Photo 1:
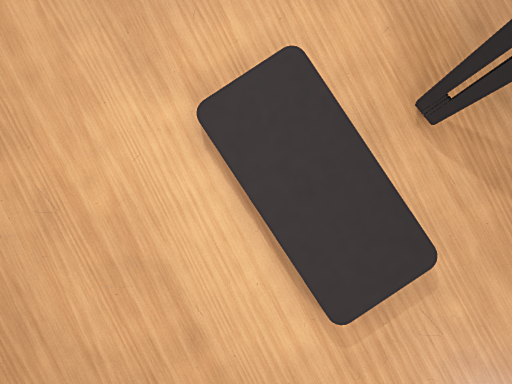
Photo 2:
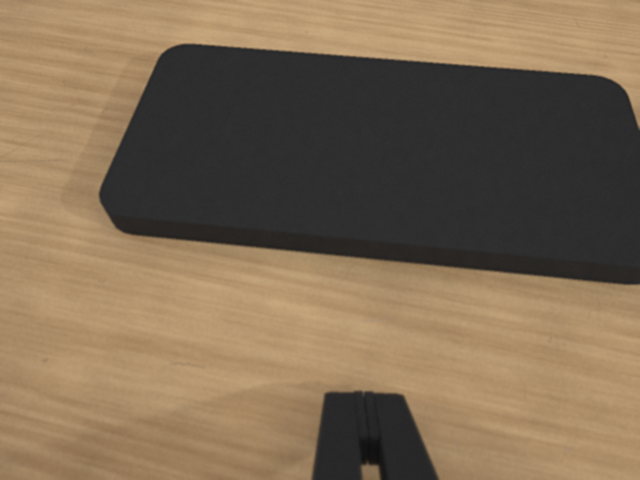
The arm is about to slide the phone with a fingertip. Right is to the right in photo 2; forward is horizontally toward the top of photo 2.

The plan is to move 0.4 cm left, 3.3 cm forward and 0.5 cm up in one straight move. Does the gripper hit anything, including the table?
No

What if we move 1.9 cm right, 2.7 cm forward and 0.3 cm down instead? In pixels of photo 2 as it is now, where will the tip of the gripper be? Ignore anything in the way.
[429, 304]

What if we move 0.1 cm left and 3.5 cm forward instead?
[351, 272]
